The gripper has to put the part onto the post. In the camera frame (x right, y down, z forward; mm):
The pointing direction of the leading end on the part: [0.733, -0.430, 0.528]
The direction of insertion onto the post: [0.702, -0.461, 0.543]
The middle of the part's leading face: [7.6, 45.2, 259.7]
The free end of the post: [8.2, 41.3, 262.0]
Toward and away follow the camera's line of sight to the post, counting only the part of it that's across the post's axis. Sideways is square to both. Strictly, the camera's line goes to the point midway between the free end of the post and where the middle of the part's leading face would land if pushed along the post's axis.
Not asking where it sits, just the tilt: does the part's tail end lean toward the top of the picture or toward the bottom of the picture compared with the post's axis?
up
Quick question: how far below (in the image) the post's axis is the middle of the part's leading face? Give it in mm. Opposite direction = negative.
2.9
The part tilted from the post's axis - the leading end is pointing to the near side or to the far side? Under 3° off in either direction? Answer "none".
none
